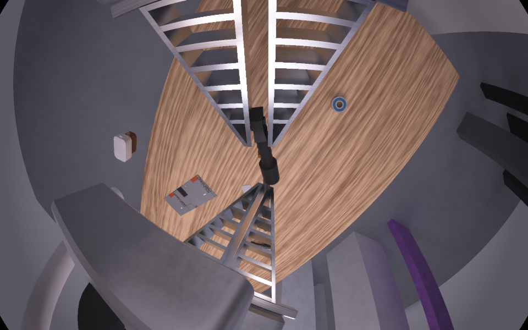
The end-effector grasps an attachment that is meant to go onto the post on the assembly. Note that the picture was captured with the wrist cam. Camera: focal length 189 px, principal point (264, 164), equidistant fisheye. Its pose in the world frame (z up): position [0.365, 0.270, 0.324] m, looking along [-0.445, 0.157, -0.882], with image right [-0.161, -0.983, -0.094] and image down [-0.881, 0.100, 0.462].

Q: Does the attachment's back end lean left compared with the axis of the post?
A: Yes

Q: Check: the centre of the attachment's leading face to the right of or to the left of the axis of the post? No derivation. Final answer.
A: Right

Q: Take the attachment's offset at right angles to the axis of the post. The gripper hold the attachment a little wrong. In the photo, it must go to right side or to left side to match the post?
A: Left side

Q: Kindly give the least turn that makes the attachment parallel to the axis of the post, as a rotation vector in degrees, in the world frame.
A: [4, 0, -8]

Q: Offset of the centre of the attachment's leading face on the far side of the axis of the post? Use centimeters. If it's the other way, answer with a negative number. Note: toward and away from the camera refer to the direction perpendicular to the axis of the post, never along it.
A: -0.1

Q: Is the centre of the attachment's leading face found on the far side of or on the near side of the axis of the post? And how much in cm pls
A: 0.1 cm to the near side

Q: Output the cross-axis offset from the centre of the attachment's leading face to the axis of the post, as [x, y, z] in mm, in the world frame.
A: [1.2, 3.7, -0.9]

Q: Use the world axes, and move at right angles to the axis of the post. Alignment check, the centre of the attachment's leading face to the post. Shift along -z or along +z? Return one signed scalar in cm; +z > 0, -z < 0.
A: -0.1

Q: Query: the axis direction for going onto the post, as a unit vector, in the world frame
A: [-0.89, 0.18, -0.43]
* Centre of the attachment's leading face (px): (271, 178)
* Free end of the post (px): (266, 180)
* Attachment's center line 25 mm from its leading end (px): (266, 157)
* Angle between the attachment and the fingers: 9°
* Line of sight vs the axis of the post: 32°
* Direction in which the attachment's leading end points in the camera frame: [0.16, 0.60, 0.79]
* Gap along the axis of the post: 0.4 cm
